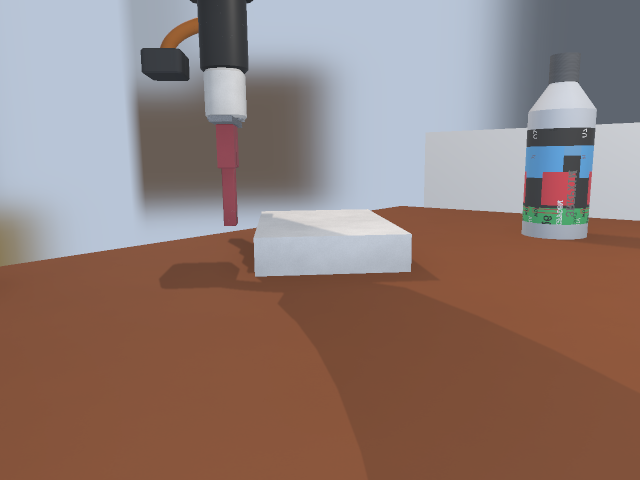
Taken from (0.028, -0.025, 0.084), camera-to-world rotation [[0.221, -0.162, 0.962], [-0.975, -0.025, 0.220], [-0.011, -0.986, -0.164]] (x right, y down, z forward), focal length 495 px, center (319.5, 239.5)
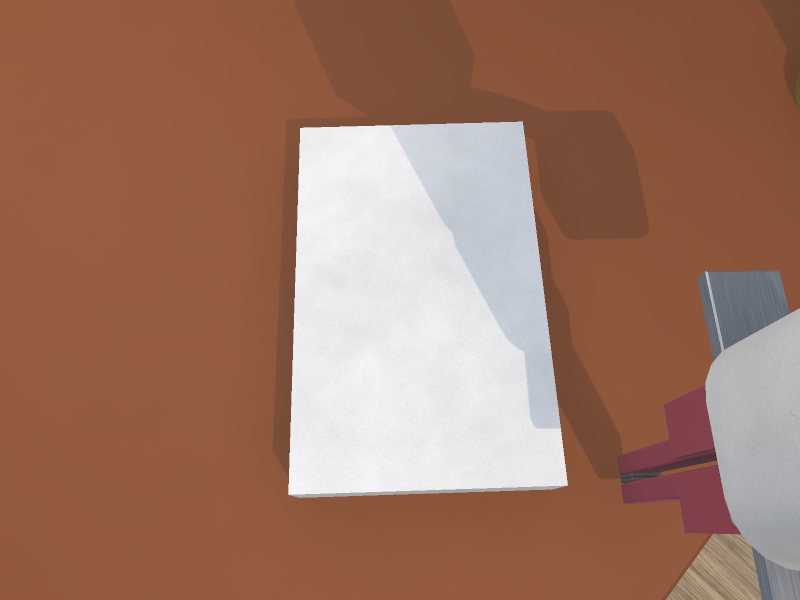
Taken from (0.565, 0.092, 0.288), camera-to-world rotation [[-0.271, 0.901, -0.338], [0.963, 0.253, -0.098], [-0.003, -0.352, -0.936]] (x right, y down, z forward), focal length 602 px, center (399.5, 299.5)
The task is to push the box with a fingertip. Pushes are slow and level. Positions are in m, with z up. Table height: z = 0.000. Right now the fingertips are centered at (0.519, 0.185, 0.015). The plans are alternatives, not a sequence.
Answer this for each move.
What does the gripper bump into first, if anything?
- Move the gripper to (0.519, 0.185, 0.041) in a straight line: Nothing
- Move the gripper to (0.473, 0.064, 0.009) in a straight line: The box
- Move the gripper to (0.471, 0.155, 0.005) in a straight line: Nothing
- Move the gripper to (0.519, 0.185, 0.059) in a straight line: Nothing
